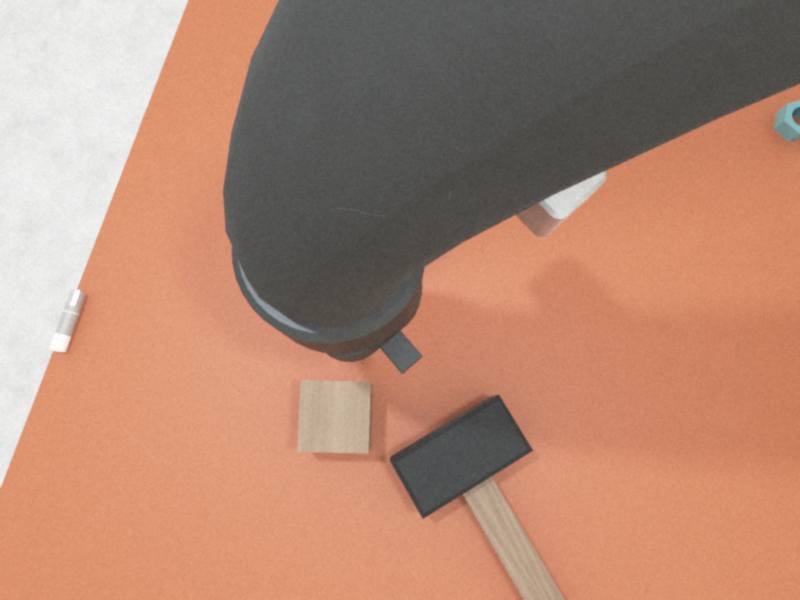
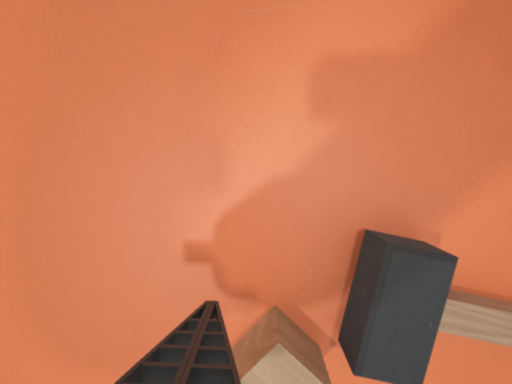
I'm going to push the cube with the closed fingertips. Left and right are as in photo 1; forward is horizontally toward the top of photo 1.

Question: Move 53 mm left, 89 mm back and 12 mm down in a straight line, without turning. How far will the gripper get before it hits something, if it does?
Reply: About 42 mm
